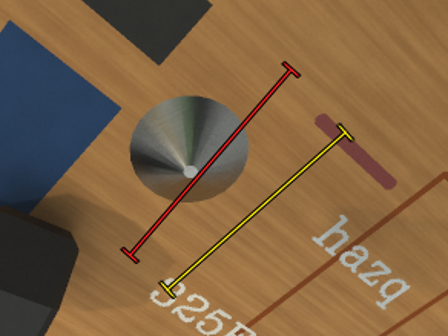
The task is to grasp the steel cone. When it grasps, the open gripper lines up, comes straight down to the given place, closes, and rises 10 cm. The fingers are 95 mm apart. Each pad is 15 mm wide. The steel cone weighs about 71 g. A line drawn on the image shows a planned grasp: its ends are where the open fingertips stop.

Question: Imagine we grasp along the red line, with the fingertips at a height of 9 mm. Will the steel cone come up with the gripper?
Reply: No
